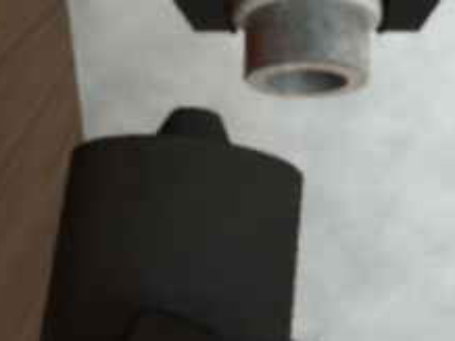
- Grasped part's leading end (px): (196, 115)
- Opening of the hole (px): (306, 82)
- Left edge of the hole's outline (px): (265, 81)
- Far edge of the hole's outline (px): (303, 93)
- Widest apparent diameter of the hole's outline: 83 px
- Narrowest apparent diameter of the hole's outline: 24 px
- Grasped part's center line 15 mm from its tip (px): (181, 234)
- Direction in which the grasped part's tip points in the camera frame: [0.07, -0.94, 0.33]
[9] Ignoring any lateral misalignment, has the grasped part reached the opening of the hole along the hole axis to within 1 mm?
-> No
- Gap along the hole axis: 4.7 mm
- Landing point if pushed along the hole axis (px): (197, 78)
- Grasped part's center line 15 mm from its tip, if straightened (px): (191, 236)
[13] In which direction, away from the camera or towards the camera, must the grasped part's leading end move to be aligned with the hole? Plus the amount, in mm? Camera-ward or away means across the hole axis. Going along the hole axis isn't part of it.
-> 0.4 mm away
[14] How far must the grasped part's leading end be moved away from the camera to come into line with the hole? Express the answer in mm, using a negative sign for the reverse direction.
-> 0.4
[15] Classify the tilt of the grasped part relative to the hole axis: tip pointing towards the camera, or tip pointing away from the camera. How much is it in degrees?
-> 4.6° away
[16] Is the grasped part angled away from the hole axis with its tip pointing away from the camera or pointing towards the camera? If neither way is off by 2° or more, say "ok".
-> Away
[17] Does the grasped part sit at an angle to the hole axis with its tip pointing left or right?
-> Right
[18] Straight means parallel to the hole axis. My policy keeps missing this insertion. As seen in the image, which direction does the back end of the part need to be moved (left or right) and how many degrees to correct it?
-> Right, 4.2 degrees
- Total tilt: 6.2°
